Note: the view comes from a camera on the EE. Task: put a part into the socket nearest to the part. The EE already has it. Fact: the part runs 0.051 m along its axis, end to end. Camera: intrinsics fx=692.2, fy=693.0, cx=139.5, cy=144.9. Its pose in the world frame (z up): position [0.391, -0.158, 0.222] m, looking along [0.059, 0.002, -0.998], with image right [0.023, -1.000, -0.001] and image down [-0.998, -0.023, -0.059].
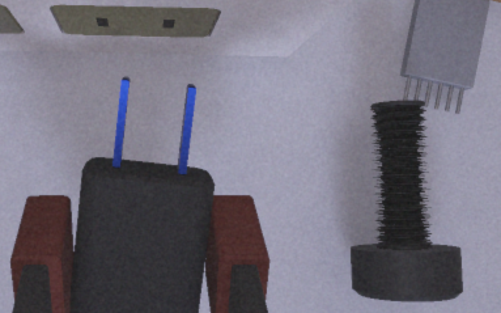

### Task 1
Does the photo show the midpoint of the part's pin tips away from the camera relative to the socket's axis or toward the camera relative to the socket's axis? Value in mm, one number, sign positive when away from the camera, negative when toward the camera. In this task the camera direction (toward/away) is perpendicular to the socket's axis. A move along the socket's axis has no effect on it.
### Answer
+0.2
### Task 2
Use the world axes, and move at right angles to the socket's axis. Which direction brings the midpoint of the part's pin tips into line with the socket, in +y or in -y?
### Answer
+y
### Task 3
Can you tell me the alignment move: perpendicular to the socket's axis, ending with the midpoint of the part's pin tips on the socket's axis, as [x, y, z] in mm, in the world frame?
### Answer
[0.0, 4.7, 0.2]
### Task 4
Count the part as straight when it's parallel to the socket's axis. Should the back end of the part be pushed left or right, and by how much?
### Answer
Right, 5°
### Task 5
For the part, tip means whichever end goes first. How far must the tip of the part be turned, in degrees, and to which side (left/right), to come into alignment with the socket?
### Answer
5 degrees, left
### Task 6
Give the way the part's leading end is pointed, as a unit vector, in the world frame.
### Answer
[0.97, -0.09, 0.21]
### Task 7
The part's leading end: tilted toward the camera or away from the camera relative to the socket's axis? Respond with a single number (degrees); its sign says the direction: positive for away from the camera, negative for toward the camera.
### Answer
-12
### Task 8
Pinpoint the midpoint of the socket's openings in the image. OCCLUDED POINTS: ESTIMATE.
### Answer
(135,23)
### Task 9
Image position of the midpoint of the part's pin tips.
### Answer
(158,81)
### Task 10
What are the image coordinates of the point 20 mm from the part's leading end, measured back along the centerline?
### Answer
(147,182)
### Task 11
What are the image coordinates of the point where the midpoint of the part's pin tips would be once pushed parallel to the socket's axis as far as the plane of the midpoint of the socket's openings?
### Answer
(160,23)
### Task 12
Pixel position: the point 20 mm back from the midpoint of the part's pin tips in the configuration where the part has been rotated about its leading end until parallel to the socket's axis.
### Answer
(156,185)
